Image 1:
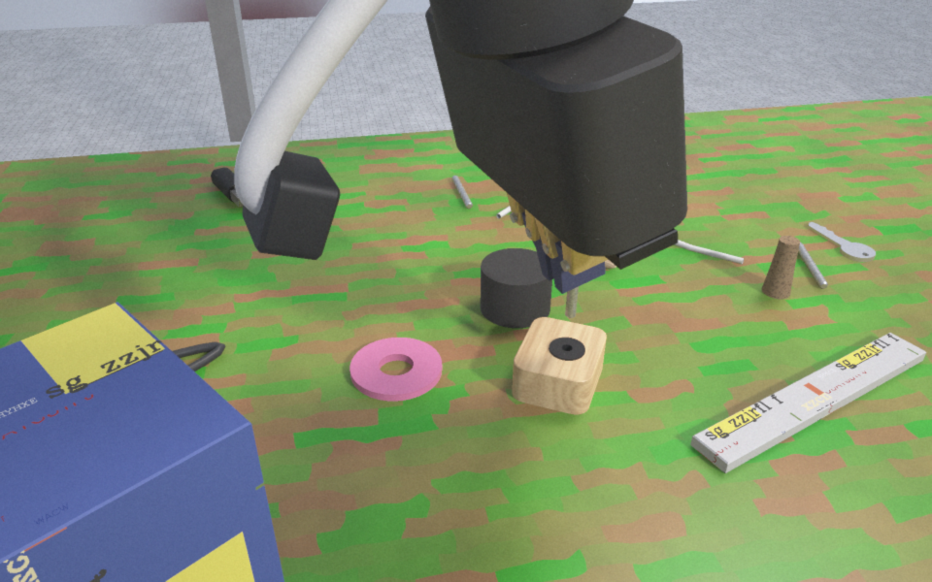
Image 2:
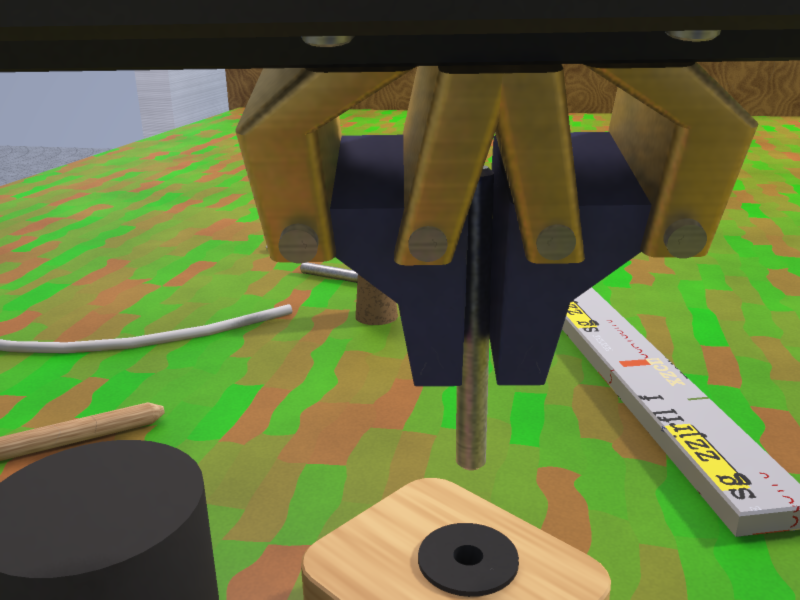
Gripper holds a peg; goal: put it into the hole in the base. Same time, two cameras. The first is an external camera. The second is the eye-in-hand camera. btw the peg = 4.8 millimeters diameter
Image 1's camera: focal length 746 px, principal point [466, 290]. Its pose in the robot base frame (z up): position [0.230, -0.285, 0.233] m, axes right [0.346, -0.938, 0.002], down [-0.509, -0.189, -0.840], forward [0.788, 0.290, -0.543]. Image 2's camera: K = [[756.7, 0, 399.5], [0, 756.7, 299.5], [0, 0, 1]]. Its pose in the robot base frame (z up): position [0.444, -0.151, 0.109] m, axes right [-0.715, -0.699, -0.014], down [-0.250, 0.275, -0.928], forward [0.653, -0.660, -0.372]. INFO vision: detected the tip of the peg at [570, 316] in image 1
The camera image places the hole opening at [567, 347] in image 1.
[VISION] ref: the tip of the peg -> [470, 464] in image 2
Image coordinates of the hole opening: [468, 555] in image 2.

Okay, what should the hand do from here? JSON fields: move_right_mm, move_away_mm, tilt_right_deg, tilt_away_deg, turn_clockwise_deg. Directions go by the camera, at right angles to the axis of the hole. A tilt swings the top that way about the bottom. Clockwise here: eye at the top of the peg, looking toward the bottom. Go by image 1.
{"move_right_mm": 0.0, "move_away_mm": 0.0, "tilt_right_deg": 0, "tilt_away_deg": 0, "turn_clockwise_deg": 0}
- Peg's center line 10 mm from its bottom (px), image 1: [572, 297]
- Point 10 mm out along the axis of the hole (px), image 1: [568, 330]
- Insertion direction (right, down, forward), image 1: [0.00, 0.84, 0.54]
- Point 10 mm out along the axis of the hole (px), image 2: [469, 506]
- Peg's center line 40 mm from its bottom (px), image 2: [475, 224]
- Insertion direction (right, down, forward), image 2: [0.01, 0.93, 0.37]
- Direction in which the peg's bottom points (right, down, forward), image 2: [0.02, 0.93, 0.37]
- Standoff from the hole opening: 18.1 mm
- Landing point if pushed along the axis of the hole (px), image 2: [468, 555]
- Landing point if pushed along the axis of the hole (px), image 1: [567, 347]
